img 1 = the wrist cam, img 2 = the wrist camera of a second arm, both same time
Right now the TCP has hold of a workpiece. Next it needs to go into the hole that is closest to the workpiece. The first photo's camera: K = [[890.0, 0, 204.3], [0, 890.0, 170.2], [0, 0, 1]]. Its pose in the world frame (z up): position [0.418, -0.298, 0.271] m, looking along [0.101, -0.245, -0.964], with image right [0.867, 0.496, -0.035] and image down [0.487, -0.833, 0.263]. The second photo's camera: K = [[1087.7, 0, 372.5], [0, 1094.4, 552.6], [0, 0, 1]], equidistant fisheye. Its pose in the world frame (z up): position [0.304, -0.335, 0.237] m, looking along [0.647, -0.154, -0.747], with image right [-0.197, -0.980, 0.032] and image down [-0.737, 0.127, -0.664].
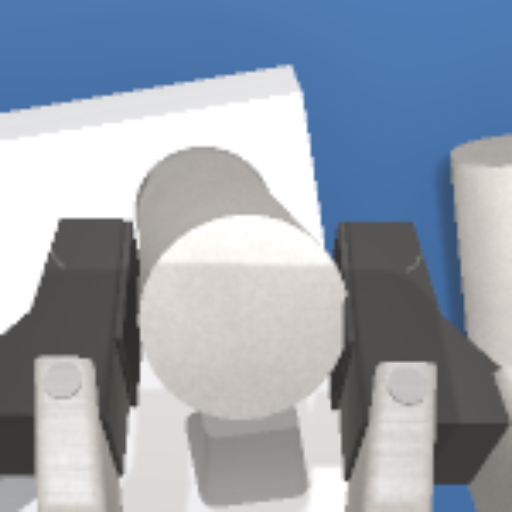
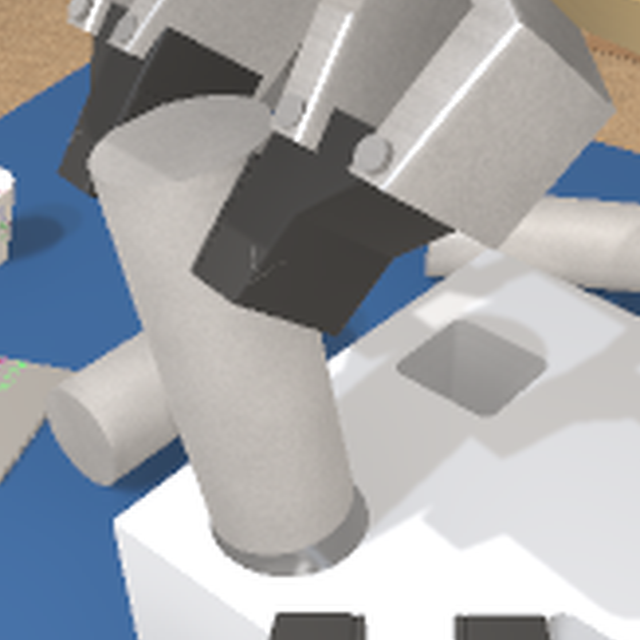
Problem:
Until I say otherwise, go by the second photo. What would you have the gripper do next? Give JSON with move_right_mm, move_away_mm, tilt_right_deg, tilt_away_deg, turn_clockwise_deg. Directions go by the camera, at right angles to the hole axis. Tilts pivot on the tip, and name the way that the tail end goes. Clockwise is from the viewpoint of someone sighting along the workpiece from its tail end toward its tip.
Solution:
{"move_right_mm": 1.3, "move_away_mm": 0.8, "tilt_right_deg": 10, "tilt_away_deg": 0, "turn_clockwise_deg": 0}
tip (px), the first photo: (203, 214)
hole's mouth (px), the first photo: (203, 213)
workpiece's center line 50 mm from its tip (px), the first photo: (226, 274)
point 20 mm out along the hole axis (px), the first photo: (199, 245)
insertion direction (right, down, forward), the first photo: [0.04, -0.26, 0.96]
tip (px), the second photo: (281, 498)
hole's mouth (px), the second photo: (289, 516)
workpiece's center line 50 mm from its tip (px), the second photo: (216, 268)
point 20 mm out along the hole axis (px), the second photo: (286, 435)
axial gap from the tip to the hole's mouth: 5.5 mm
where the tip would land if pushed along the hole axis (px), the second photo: (282, 519)
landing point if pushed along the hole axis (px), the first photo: (203, 206)
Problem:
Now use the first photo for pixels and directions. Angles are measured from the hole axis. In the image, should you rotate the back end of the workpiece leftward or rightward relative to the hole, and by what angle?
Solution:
Leftward, 5.3°
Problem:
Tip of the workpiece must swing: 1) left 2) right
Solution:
2
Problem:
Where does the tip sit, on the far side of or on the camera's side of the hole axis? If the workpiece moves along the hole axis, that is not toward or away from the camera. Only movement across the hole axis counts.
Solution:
camera's side
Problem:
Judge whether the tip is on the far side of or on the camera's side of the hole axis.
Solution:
camera's side
